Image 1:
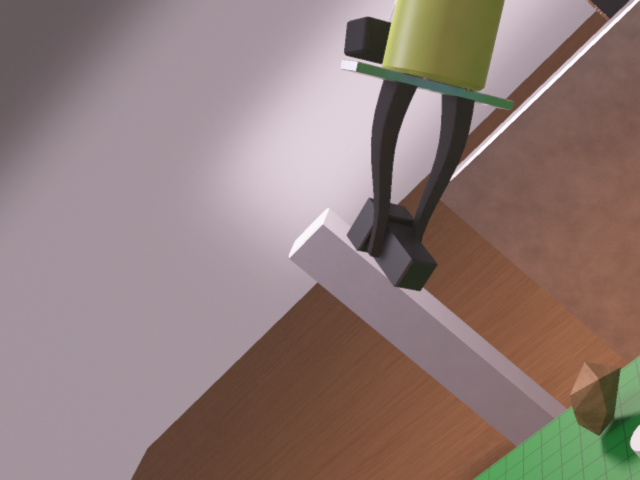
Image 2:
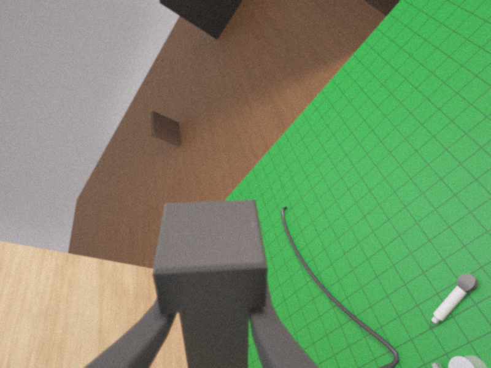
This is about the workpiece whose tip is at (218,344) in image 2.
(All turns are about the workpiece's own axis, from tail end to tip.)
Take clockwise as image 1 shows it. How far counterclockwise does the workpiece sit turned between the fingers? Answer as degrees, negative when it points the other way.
-4
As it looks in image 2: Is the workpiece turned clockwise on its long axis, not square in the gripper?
no
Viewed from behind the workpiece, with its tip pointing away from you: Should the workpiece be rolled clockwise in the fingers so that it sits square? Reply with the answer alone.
yes
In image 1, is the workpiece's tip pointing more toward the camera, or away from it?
toward
